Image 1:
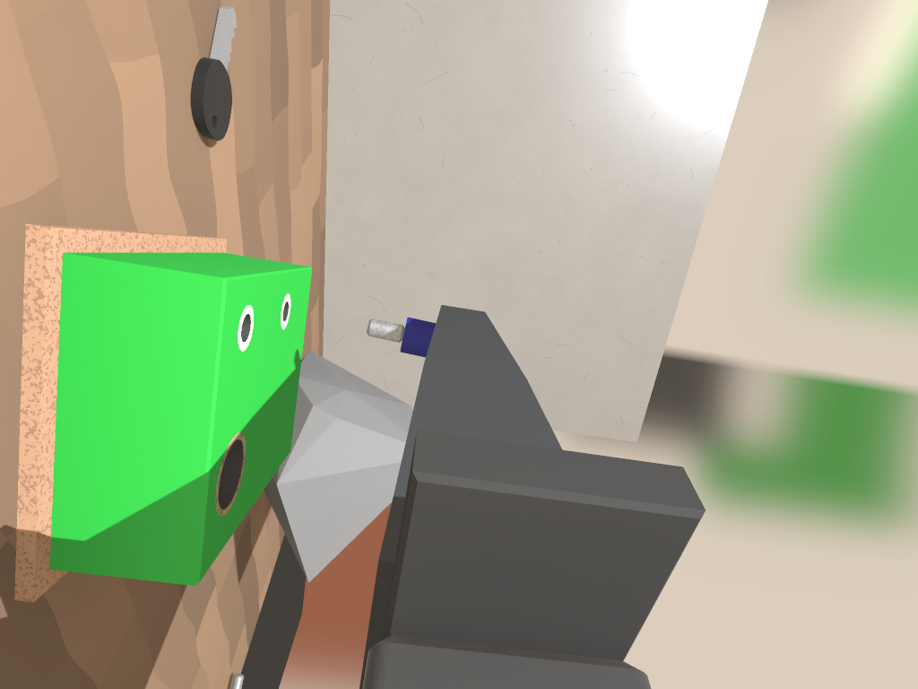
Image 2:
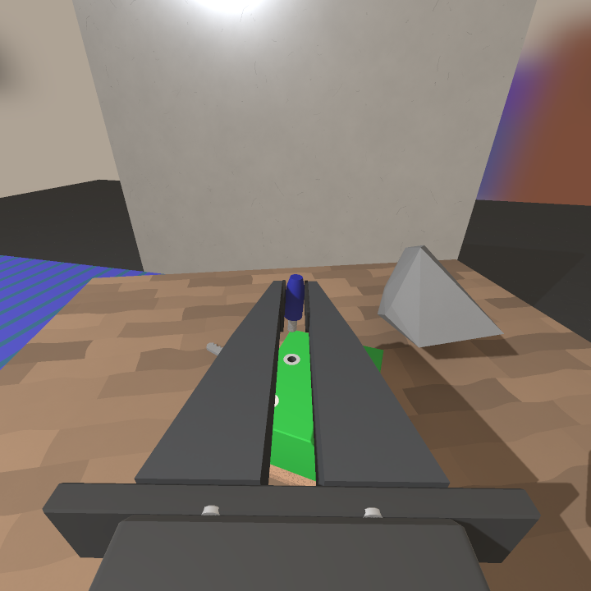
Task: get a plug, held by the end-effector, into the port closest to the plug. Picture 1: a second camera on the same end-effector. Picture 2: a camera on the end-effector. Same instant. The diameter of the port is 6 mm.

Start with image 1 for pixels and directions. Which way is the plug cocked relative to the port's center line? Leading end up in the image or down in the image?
up

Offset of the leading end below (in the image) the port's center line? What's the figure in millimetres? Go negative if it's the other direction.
0.7

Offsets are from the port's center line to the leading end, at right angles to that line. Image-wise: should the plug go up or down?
Up
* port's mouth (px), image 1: [285, 311]
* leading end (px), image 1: [368, 326]
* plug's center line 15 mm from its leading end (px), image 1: [416, 337]
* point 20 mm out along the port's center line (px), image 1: [352, 321]
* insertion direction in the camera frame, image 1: [-0.99, -0.15, -0.08]
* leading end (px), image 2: [292, 330]
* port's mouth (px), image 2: [291, 359]
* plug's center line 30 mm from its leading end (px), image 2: [295, 288]
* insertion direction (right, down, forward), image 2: [-0.01, 0.87, 0.49]
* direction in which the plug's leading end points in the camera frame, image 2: [-0.07, 0.86, 0.51]
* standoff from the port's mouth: 25.0 mm
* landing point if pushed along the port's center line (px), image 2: [291, 360]
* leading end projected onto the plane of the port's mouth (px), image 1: [284, 313]

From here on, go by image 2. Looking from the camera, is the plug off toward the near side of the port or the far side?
Near side

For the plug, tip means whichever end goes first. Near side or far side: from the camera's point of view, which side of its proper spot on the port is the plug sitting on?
Near side

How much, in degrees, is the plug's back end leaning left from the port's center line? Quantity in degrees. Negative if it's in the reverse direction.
-3

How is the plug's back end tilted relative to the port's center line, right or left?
right
